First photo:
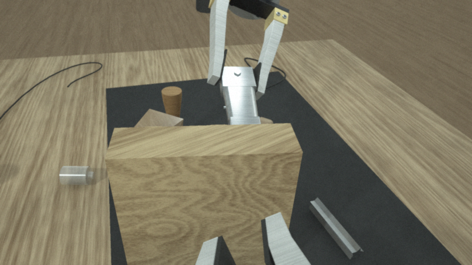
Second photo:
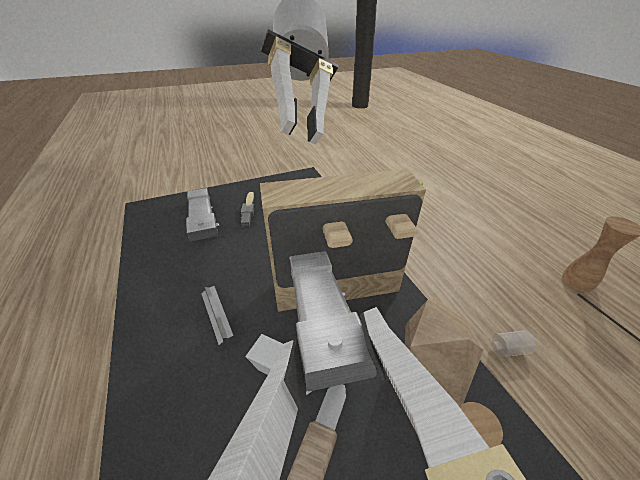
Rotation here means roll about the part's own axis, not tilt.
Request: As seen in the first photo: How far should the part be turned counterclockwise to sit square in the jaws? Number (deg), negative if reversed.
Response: -20.5

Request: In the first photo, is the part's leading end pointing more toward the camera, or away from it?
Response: Toward

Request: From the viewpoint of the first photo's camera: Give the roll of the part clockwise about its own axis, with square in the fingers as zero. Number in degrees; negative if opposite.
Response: -20.5

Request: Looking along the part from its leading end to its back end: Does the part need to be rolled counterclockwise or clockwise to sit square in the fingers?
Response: Clockwise
